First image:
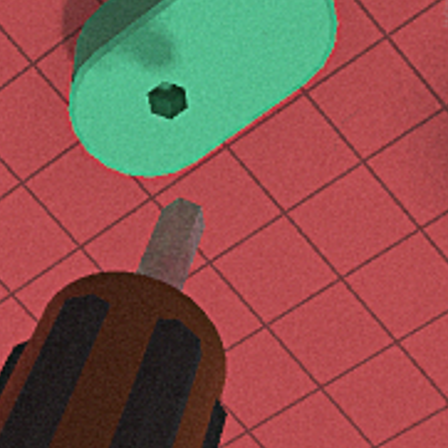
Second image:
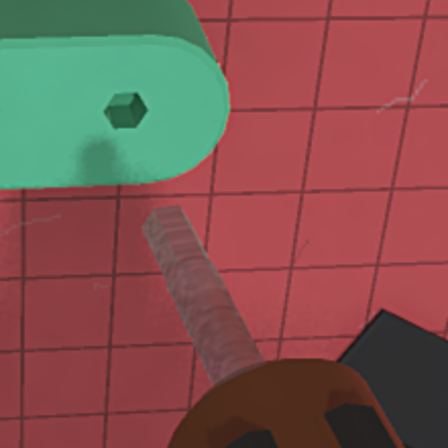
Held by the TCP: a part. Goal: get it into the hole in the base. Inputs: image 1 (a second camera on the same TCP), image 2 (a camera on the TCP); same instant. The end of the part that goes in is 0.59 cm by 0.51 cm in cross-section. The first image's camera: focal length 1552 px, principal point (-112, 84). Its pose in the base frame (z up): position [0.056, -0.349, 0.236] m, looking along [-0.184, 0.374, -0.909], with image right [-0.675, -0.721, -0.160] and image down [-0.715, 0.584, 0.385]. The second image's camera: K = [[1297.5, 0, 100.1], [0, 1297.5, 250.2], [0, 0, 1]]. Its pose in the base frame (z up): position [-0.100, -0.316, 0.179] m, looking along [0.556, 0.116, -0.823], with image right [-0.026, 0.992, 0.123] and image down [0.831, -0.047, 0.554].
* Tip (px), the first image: (184, 216)
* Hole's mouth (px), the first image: (167, 100)
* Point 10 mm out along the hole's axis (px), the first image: (167, 128)
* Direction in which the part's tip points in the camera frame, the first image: [0.34, -0.38, 0.86]
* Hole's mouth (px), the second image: (125, 110)
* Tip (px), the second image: (164, 221)
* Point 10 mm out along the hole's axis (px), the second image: (136, 146)
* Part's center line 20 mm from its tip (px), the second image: (221, 339)
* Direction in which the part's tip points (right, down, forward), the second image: [-0.27, -0.63, 0.73]
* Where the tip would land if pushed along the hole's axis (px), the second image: (124, 92)
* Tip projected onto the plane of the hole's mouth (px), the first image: (181, 113)
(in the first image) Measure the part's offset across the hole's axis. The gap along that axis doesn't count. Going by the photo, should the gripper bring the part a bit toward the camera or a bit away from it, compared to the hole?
A bit toward the camera, 2.1 mm.
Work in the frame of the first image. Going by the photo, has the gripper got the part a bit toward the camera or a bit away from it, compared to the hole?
A bit away from the camera, 2.1 mm.
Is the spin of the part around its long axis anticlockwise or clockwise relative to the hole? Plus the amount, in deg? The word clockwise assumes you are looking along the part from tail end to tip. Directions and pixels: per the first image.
2 degrees anticlockwise
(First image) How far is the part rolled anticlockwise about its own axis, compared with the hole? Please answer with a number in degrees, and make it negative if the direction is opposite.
2
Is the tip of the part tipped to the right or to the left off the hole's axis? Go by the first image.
Right
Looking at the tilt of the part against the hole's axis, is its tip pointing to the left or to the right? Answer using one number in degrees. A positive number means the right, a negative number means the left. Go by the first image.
11
